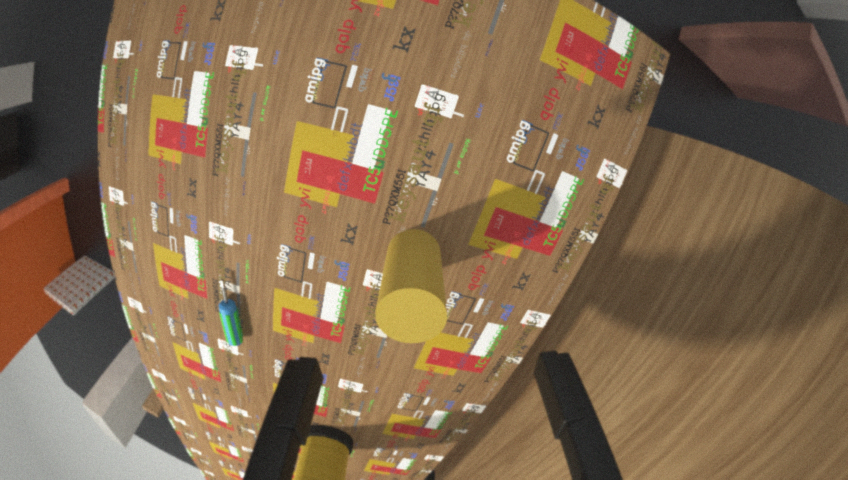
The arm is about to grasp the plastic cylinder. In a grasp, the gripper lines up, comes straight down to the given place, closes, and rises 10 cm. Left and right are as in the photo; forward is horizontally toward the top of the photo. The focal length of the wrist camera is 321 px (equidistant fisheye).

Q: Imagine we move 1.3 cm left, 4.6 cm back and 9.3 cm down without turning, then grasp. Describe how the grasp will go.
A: It's held firmly, and lifts cleanly.

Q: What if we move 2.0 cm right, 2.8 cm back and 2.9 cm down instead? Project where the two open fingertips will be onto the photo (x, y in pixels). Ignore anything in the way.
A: (381, 365) and (545, 356)

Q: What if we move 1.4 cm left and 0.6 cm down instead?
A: (293, 355) and (500, 355)

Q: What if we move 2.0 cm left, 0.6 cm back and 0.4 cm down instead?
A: (285, 365) and (486, 368)

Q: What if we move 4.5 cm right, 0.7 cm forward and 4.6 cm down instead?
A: (428, 292) and (589, 283)

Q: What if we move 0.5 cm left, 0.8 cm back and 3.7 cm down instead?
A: (331, 324) and (503, 321)

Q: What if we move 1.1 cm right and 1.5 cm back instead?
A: (351, 392) and (550, 383)

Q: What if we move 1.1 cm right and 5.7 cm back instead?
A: (363, 436) and (529, 429)
